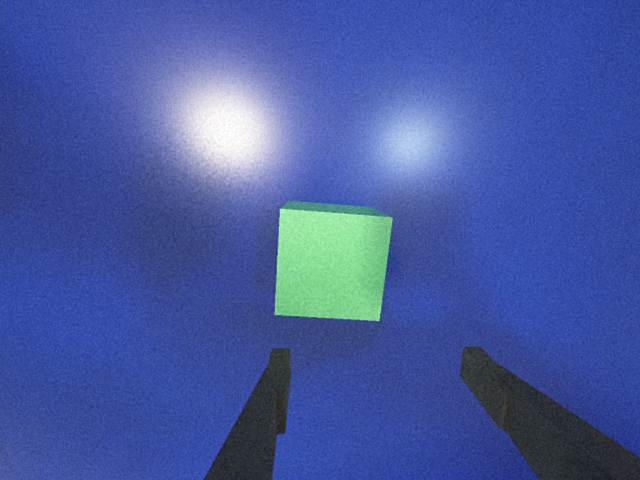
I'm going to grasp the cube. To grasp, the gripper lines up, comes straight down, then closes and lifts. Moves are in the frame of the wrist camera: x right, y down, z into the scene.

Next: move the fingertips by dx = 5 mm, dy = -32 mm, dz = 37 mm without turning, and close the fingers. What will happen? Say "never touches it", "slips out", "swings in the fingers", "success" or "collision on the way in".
collision on the way in

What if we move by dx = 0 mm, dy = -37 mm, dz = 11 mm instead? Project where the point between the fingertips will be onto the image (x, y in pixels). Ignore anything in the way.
(370, 252)

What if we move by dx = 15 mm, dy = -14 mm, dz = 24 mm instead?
(401, 306)

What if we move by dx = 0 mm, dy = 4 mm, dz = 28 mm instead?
(364, 345)
